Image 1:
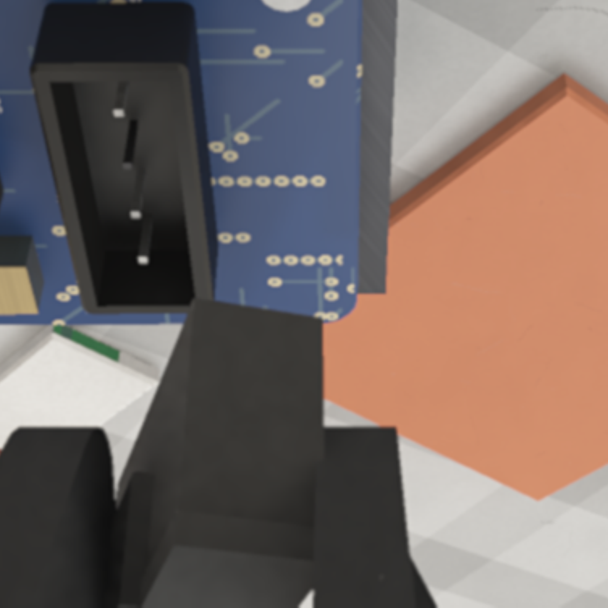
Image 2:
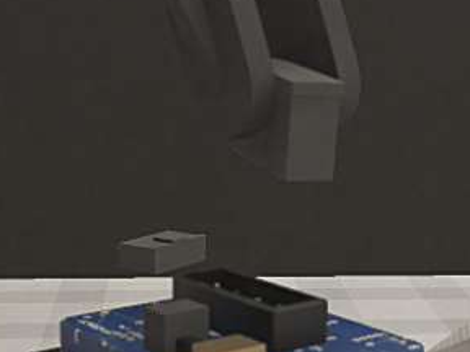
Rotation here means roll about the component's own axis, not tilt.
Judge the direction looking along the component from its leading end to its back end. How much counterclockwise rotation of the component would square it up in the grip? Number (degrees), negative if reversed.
-17
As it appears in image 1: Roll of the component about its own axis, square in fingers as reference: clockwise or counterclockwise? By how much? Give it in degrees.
17 degrees clockwise
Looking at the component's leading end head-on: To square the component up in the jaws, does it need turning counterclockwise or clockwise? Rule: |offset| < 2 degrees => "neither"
clockwise
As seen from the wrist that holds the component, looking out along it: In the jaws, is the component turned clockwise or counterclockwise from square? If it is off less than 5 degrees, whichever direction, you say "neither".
clockwise
